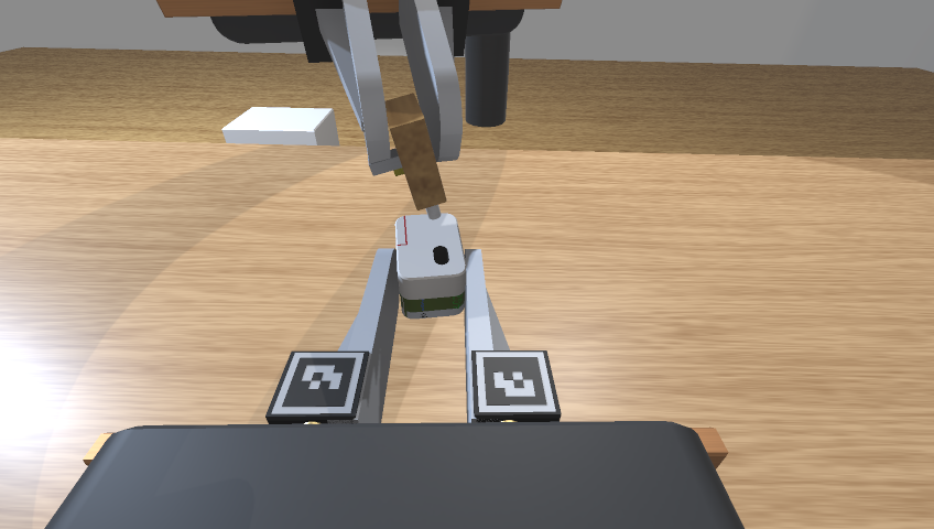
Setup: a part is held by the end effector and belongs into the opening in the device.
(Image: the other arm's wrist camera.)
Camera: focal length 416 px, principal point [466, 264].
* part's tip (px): [433, 212]
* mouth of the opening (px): [441, 255]
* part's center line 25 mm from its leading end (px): [405, 119]
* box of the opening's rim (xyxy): [433, 245, 449, 264]
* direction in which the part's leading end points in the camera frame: [0.19, 0.72, 0.67]
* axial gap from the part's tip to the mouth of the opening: 17.4 mm
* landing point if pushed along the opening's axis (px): [434, 259]
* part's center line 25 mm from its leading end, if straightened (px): [432, 120]
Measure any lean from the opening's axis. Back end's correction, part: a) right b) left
a
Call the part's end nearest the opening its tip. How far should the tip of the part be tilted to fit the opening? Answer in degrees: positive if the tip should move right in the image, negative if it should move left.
-13°
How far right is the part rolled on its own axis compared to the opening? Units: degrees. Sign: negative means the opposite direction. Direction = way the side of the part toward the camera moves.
5
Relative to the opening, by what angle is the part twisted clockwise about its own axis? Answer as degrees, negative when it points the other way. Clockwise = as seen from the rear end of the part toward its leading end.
-5
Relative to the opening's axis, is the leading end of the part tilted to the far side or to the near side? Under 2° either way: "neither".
near side
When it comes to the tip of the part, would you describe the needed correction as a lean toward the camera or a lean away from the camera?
Away
